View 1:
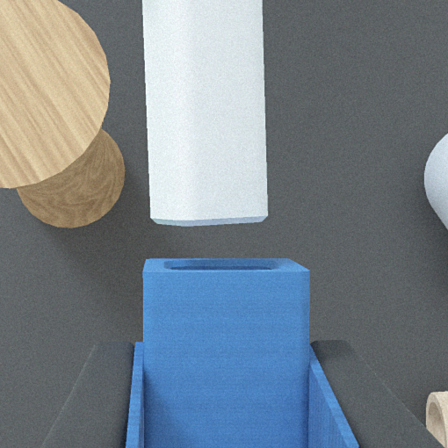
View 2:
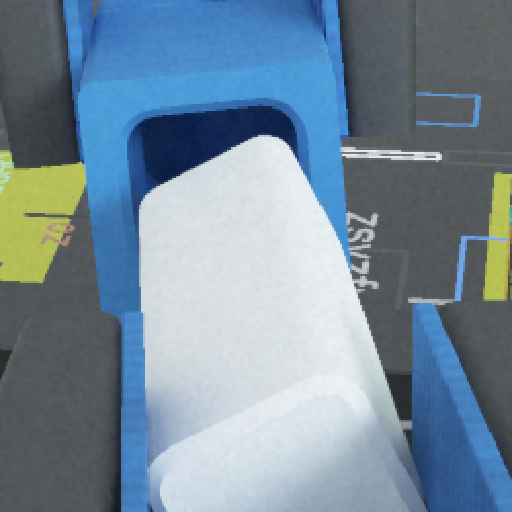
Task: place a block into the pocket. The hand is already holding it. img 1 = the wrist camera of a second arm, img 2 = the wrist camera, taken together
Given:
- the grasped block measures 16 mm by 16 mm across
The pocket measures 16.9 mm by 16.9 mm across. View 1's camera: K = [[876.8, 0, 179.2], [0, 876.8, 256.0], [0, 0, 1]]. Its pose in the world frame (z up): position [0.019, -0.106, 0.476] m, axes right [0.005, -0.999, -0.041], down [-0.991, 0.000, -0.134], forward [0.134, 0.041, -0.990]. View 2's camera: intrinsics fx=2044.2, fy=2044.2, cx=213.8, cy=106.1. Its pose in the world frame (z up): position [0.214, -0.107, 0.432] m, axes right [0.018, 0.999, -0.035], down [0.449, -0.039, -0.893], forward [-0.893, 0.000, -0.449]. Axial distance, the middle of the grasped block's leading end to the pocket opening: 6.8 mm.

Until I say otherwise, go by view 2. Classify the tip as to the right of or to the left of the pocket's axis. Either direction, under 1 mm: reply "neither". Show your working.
Tip at [240, 231], pocket at [216, 195]
Gap along the axis ≈ 6.8 mm
Pushed straight in, it lands at [239, 210]
Its miss has a component of 21.9 px to the right
Scale that way ≈ 10.08 px/mm
Offset = 21.9 / 10.08 = 2.2 mm
So: right
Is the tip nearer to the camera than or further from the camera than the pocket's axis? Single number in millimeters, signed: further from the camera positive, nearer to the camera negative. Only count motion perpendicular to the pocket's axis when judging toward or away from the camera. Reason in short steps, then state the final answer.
View 2: tip at [240, 231], pocket at [216, 195]
View 1: tip at [208, 222], pocket at [221, 264]
Let g be the gap along the axis, d the offset away from view 2's camera, and s the offset to the right in view 2
s ≈ 2.2 mm
In view 2 it looks 3.6 mm out along the axis: 0.29 g + 0.96 d - 0.02 s = 3.6
In view 1 it looks 6.9 mm out along the axis: 1.0 g + 0.09 d = 6.9
Solving: g = 6.7 mm, d = 1.8 mm
So: 1.8
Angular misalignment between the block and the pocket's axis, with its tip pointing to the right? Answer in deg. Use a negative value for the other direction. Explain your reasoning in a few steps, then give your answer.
Tip at [240, 231]
50 mm back along its center line: [278, 437]
If it were straight, that would be at [256, 445]
The difference has a component of 22.2 px to the right
At about 13.82 px/mm, that's 22.2 / 13.82 = 1.6 mm
Its tail end leans asin(1.6 / 50) = 2° that way, so its tip points to the left
So: -2
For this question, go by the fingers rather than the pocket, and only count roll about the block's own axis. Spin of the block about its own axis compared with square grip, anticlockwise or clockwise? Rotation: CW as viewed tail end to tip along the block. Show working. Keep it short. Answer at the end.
Across its tip, its midline runs from [176, 264] to [305, 198]
Square in the fingers, that would run from [168, 233] to [313, 229]
So it's rolled about 27° anticlockwise
So: anticlockwise
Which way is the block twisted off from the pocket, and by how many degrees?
Counterclockwise, 22°
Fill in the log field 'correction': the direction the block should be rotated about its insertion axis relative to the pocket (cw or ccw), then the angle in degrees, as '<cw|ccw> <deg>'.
cw 22
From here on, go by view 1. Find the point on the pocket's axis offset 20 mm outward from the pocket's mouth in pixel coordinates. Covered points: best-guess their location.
[221, 141]
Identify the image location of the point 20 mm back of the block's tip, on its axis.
[204, 100]
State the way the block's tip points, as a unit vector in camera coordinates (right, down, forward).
[0.04, 1.00, 0.09]
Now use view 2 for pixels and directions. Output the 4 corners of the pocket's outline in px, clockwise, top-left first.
[122, 121], [294, 105], [308, 268], [140, 284]
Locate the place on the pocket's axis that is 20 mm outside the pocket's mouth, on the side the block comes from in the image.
[219, 260]
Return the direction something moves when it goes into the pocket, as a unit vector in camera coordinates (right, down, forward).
[-0.01, -0.25, 0.97]
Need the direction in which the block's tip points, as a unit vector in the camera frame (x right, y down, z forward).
[-0.04, -0.24, 0.97]
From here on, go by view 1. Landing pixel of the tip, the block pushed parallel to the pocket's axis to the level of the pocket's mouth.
[208, 263]
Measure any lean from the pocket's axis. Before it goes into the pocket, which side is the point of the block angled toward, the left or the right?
It's angled toward the right.
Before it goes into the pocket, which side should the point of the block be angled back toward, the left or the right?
It should be angled back toward the left.
